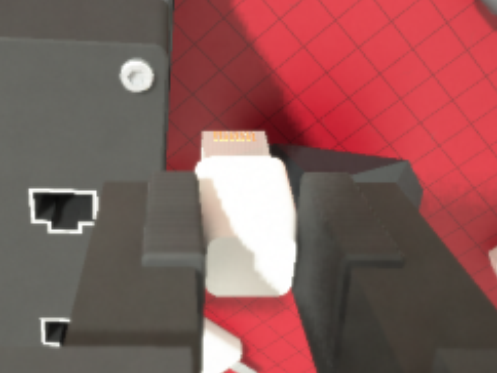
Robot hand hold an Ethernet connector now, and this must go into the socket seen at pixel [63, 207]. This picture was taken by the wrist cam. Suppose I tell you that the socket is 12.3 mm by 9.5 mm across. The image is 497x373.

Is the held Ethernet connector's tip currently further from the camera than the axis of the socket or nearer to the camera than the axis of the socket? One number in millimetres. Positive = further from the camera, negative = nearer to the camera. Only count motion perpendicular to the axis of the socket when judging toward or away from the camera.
-18.0
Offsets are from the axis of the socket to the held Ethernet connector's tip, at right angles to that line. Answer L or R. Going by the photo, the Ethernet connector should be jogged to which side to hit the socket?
L
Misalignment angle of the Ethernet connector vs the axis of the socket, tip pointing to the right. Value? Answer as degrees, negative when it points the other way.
0
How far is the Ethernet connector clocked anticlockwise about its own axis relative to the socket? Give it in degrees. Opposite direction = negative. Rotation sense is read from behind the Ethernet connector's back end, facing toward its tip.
3
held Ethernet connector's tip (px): (232, 146)
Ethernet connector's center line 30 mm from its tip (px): (246, 242)
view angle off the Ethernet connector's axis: 30°
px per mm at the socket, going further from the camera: 4.0
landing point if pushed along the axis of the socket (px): (231, 141)
